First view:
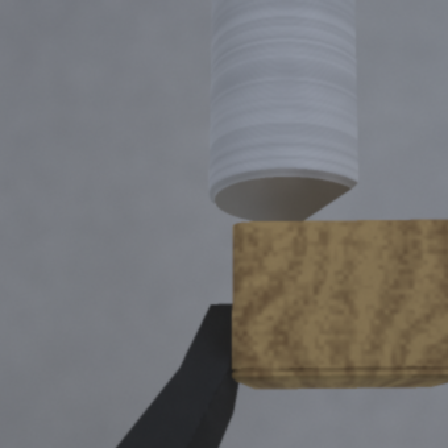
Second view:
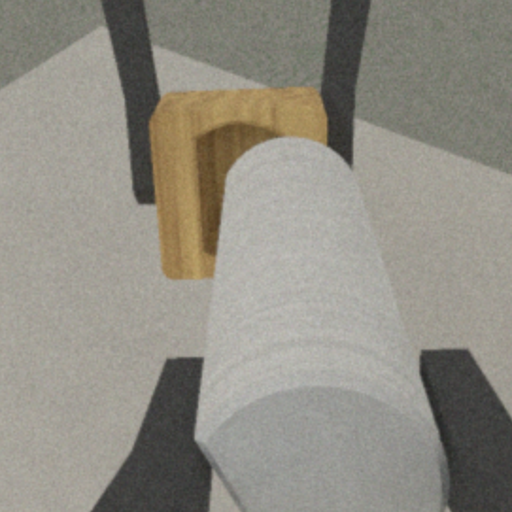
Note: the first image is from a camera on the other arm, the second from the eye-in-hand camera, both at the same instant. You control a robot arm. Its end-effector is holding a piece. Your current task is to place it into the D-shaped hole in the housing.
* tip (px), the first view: (288, 202)
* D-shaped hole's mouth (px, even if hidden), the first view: (343, 249)
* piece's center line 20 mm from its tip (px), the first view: (287, 114)
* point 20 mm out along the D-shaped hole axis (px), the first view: (342, 158)
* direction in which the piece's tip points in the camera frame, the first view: [0.01, 0.99, -0.16]
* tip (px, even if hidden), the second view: (289, 206)
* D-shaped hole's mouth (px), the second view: (241, 196)
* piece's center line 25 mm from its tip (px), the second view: (292, 240)
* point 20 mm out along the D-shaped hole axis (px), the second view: (239, 220)
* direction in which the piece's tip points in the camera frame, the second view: [0.00, -0.45, 0.89]
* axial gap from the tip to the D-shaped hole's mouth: 10.3 mm
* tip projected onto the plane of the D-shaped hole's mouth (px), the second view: (288, 195)
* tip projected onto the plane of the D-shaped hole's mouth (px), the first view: (288, 249)
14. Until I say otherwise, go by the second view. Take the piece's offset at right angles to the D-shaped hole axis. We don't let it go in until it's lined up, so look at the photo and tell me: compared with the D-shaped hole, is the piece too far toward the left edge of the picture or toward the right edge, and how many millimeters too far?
Toward the right edge, 11.7 mm
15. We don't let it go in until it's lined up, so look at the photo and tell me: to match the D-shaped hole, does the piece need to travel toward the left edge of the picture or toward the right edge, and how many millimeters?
Toward the left edge, 11.7 mm
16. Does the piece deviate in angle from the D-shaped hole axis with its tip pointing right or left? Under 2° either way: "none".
none
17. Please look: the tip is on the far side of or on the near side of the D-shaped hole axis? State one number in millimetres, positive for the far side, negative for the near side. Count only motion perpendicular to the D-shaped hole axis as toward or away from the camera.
-0.2
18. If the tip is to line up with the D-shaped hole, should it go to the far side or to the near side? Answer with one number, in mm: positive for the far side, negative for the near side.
0.2
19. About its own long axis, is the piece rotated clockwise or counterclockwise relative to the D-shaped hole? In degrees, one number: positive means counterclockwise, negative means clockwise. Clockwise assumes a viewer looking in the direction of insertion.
25.3
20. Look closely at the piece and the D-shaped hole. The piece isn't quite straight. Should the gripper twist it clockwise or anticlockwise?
clockwise
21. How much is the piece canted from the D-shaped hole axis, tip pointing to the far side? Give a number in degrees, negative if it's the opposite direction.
-0.7
